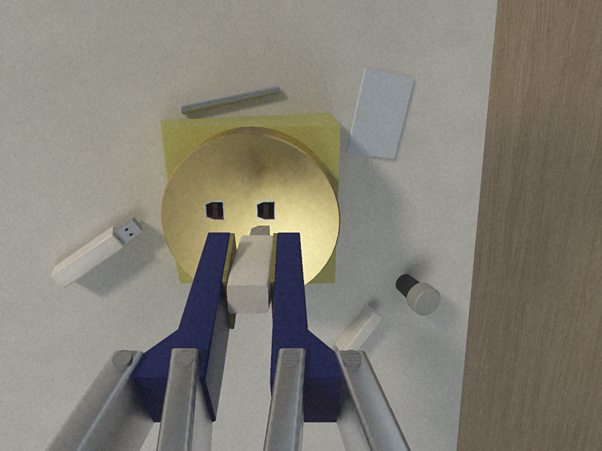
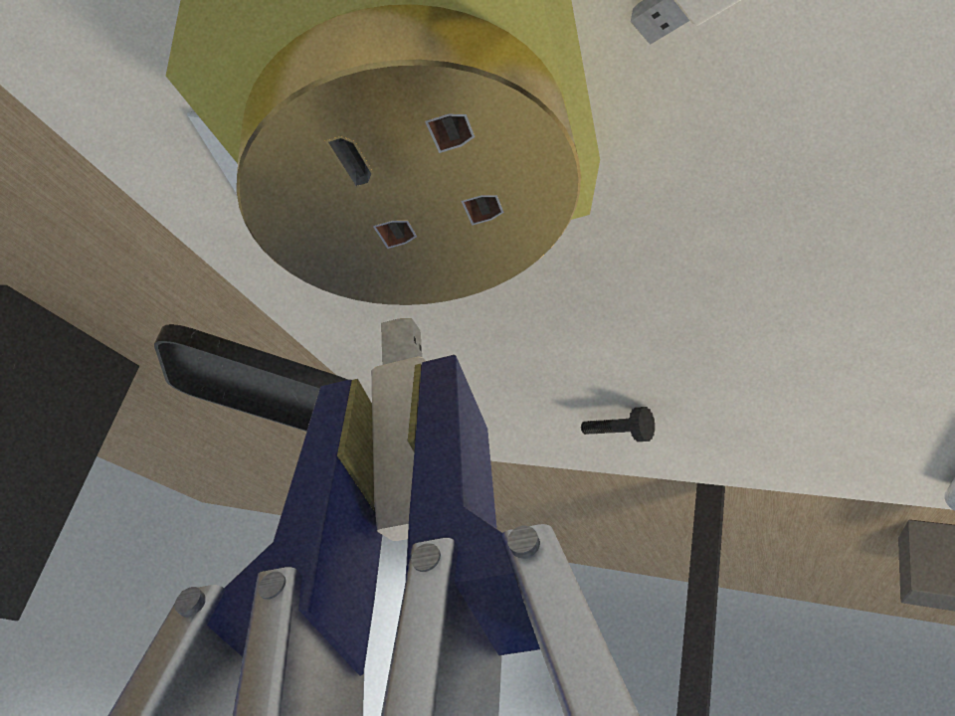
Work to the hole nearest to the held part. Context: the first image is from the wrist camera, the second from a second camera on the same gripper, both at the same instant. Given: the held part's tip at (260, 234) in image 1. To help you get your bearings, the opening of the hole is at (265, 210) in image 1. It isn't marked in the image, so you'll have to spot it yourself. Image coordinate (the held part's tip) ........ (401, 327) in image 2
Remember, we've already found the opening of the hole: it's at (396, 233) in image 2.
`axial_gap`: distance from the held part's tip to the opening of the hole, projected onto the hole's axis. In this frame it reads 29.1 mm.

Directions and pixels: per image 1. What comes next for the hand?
It's lined up and straight, so slide it straight in.
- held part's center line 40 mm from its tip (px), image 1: (250, 284)
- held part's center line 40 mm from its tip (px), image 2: (410, 488)
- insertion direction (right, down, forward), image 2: [-0.10, -0.85, 0.51]
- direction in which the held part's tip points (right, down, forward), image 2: [-0.10, -0.85, 0.51]
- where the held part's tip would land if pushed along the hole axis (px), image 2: (396, 233)
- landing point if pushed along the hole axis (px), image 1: (265, 210)
